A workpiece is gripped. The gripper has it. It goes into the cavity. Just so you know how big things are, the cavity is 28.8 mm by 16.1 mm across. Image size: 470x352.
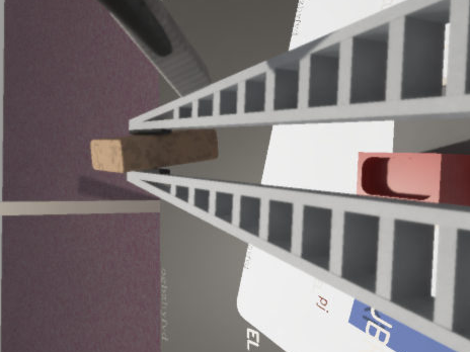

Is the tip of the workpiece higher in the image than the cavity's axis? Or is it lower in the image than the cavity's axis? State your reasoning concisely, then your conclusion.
Leading end at [196, 143], cavity at [395, 177]
Gap along the axis ≈ 86.7 mm
Pushed straight in, it lands at [364, 150]
Its miss has a component of 25.7 px up in the image
Scale that way ≈ 2.4 px/mm
Offset = 25.7 / 2.4 = 10.7 mm
=> higher
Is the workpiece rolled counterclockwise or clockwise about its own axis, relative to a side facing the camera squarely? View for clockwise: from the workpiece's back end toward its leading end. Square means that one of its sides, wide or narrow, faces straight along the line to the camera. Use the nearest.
clockwise
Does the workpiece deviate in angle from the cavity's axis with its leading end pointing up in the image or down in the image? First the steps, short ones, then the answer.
Leading end at [196, 143]
30 mm back along its center line: [123, 153]
If it were straight, that would be at [123, 140]
The difference has a component of 12.4 px down in the image
At about 2.95 px/mm, that's 12.4 / 2.95 = 4.2 mm
Its back end leans asin(4.2 / 30) = 8° that way, so its leading end points up in the image
=> up
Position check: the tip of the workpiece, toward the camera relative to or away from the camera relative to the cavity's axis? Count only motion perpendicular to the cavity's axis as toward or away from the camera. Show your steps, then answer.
Leading end at [196, 143], cavity at [395, 177]
Gap along the axis ≈ 86.7 mm
Pushed straight in, it lands at [364, 150]
Its miss has a component of 31.9 px away from the camera
Scale that way ≈ 2.36 px/mm
Offset = 31.9 / 2.36 = 13.5 mm
=> away
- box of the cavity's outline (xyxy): [360, 156, 435, 201]
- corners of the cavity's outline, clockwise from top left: [362, 156], [435, 158], [432, 201], [360, 193]
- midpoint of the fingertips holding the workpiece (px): [133, 150]
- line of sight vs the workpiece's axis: 53 degrees
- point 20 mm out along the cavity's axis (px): [360, 177]
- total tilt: 8 degrees
